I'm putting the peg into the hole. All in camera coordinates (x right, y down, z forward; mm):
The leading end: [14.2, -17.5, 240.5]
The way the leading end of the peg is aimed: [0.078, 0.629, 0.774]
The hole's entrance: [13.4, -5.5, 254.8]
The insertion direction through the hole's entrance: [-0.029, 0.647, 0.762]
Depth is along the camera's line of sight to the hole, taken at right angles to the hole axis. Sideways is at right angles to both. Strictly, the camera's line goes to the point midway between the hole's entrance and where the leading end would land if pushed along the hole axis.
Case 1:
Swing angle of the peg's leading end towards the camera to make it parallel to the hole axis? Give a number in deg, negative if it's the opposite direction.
+1.9
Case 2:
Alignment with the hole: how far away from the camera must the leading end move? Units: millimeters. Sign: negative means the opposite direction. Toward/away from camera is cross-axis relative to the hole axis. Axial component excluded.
0
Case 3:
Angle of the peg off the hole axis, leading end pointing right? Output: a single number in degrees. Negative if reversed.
+6.0
